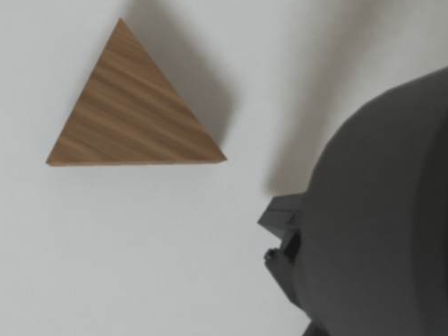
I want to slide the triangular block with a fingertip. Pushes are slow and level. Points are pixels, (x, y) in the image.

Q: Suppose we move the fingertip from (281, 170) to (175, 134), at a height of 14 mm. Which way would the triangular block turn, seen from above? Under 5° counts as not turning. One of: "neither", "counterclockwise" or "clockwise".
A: clockwise
